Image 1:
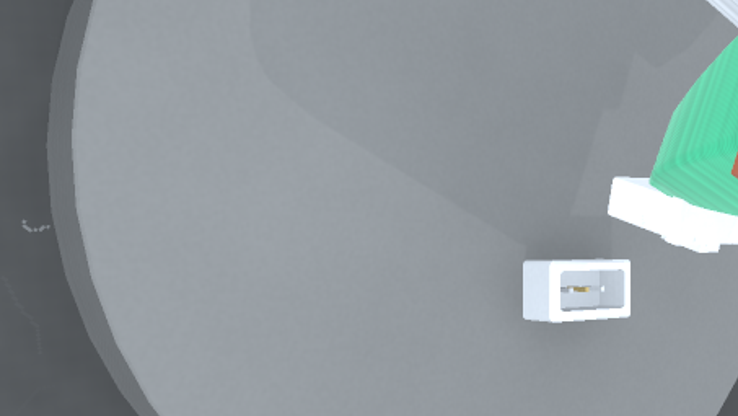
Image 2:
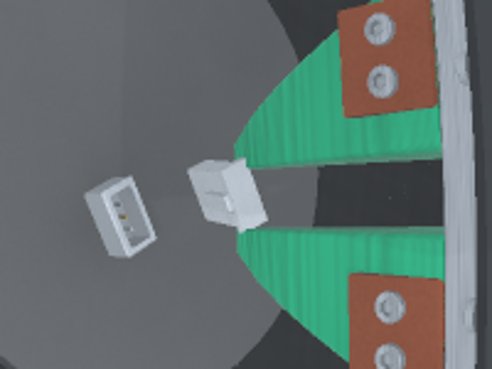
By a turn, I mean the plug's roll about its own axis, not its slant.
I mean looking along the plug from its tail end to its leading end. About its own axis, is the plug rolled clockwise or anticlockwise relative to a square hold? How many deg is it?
anticlockwise, 24°

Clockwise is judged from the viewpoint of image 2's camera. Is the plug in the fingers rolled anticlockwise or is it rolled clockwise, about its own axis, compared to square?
anticlockwise

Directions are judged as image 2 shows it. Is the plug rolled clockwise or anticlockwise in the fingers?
anticlockwise

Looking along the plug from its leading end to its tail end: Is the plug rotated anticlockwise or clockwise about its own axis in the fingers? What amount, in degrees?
clockwise, 24°
